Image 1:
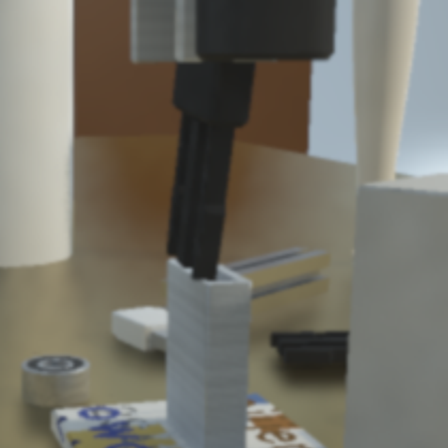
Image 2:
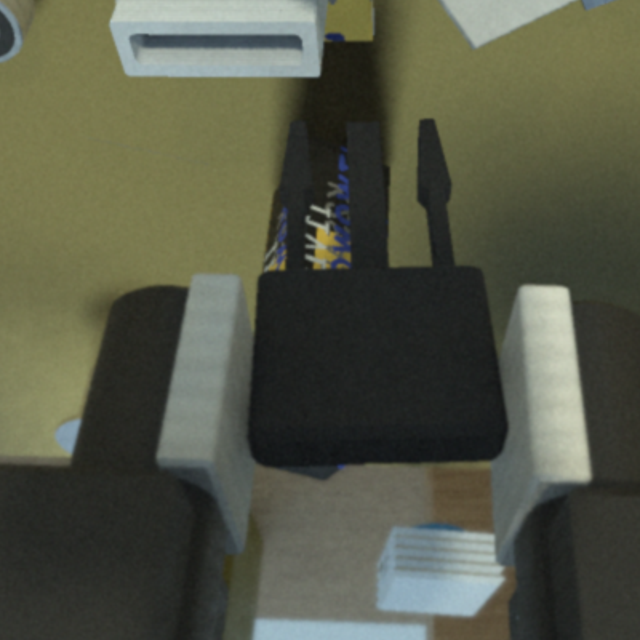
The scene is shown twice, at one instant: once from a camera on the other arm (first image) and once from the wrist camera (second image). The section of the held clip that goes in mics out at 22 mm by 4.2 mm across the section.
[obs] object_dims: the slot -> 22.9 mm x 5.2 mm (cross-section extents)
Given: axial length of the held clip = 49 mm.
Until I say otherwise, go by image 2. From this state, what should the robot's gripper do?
Tilt the held clip's back end 3 degrees left and 5 degrees away from the camera, pivoting on its tip. Turn it 2 degrees counterclockwise, as seen from its back end. Move the held clip 20.9 mm left and 6.0 mm toward the camera. Then push it straight in.
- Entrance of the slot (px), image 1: (207, 270)
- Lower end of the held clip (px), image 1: (189, 266)
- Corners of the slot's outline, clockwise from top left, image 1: (178, 261), (201, 259), (239, 280), (214, 281)
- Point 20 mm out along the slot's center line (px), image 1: (209, 171)
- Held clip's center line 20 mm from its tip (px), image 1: (202, 157)
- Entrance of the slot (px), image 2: (217, 50)
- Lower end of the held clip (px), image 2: (362, 131)
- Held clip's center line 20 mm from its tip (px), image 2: (368, 238)
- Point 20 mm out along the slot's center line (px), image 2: (193, 160)
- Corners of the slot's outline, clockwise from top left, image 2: (127, 33), (301, 34), (304, 65), (136, 64)
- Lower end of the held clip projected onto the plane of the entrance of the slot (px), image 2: (364, 107)
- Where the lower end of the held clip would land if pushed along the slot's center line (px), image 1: (189, 292)
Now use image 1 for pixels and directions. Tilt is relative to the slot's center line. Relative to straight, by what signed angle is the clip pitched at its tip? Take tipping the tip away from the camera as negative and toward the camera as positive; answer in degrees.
-3°
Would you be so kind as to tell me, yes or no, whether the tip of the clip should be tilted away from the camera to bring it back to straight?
No
